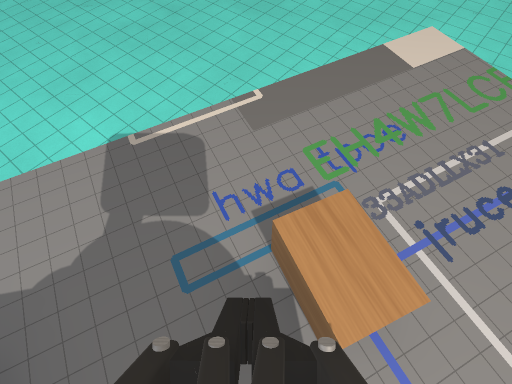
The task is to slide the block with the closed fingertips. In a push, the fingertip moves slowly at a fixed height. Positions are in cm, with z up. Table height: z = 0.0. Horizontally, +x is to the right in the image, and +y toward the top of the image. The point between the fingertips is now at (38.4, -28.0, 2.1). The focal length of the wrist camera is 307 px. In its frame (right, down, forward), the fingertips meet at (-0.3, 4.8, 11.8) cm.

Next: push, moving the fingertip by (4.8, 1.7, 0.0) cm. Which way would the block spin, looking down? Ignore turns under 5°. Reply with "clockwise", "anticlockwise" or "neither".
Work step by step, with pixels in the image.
The push goes from (249, 316) to (366, 271).
In the image, it goes mostly right.
The center of mass is at (337, 270). Projected to the push's height, it's at (339, 266).
The push's line passes below the center of mass.
Pushing right, below the center of mass, turns it counterclockwise.
Answer: anticlockwise

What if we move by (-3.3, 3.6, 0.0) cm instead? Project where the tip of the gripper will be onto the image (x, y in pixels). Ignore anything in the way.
(177, 231)

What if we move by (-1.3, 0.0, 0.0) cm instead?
(215, 316)

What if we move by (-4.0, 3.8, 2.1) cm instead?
(147, 203)

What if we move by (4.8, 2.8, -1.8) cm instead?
(352, 261)

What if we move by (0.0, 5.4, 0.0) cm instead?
(250, 196)
